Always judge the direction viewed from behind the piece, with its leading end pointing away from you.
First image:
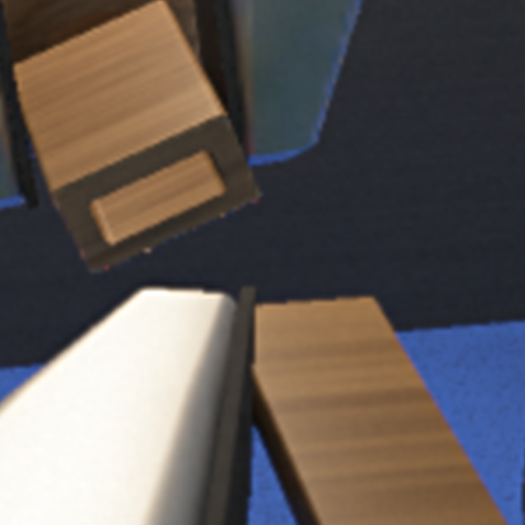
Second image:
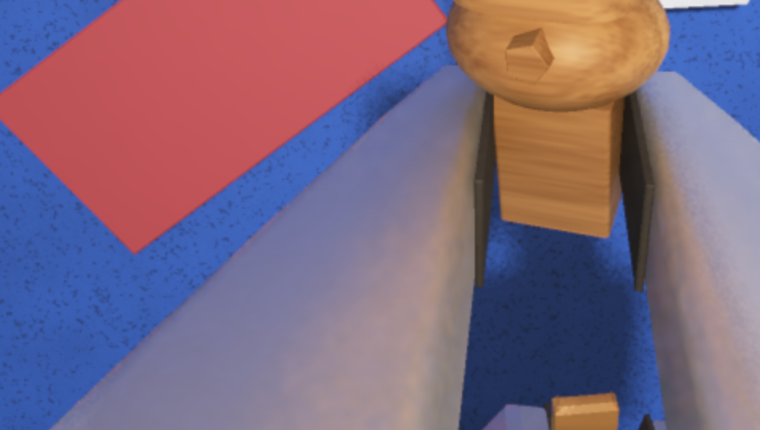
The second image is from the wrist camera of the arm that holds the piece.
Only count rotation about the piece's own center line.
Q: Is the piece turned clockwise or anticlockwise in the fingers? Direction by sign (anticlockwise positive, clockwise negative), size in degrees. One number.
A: -15

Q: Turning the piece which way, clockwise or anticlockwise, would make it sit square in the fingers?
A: Anticlockwise
